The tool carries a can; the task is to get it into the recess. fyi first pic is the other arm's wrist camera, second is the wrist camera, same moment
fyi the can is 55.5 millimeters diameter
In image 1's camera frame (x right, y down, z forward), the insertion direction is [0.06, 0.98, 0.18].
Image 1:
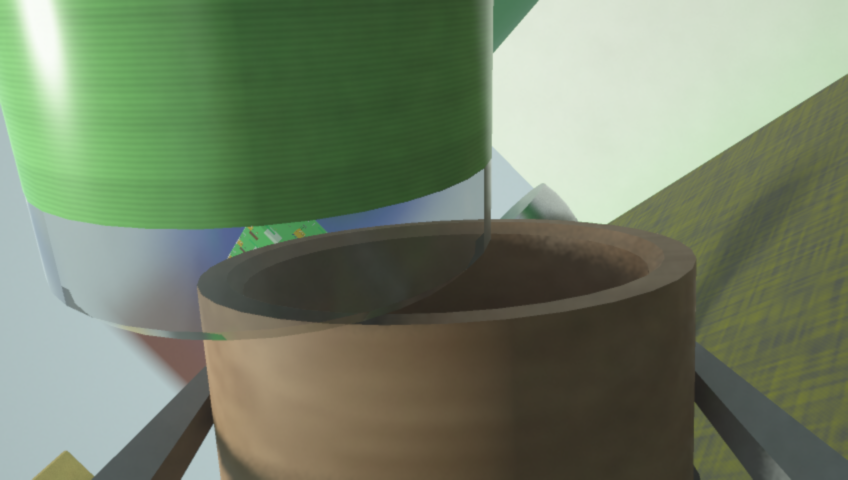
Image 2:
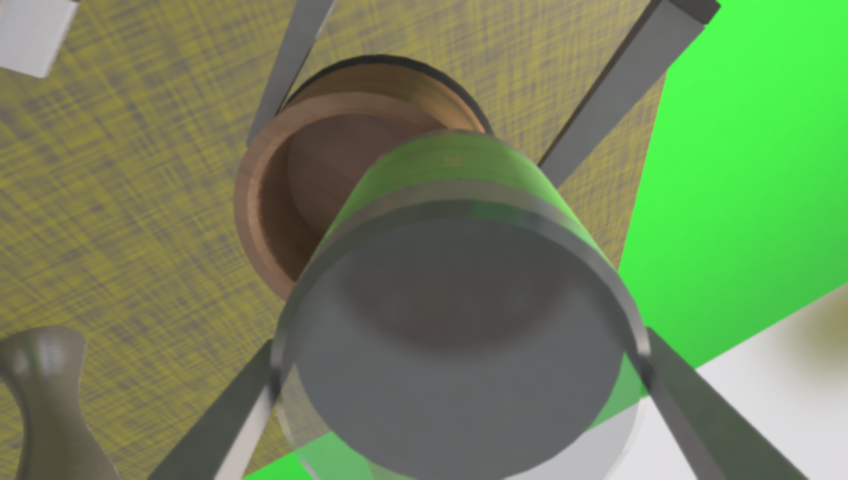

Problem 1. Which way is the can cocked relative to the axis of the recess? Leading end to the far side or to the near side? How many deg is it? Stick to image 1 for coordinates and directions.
11 degrees to the far side
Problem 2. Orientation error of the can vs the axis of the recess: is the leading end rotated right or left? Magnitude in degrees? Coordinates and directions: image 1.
1 degree left
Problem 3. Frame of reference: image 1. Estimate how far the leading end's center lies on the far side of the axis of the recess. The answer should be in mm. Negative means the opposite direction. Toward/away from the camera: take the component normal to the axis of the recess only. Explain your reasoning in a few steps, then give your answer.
Image 1: leading end at [282, 245], recess at [441, 254]
Image 2: leading end at [452, 234], recess at [361, 223]
Let g be the gap along the axis, d the offset away from image 1's camera, and s the offset to the right in image 1
s ≈ -22.5 mm
In image 1 it looks 2.4 mm out along the axis: 0.98 g + 0.19 d + 0.02 s = 2.4
In image 2 it looks -6.7 mm out along the axis: 0.46 g + 0.89 d - 0.02 s = -6.7
Solving: g = 5.0 mm, d = -10.6 mm
So: -10.6
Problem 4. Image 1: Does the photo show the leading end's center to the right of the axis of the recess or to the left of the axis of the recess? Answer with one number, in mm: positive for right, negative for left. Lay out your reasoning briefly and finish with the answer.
Leading end at [282, 245], recess at [441, 254]
Gap along the axis ≈ 5.0 mm
Pushed straight in, it lands at [285, 281]
Its miss has a component of 157.1 px left
Scale that way ≈ 6.98 px/mm
Offset = 157.1 / 6.98 = 22.5 mm
So: -22.5
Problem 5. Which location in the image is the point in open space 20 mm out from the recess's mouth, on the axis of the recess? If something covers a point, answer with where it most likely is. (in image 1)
[434, 121]
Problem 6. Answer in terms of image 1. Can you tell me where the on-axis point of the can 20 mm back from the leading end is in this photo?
[264, 92]
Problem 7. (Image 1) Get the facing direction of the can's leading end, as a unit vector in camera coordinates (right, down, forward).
[0.03, 0.93, 0.36]
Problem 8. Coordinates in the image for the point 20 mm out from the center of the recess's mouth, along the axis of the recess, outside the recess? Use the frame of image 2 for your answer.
[346, 258]
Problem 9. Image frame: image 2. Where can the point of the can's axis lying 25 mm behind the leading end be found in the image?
[453, 265]
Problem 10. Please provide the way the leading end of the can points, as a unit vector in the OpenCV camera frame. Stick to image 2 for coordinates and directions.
[0.04, -0.29, 0.96]
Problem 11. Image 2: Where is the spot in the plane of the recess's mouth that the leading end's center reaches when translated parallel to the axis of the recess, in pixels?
[453, 226]
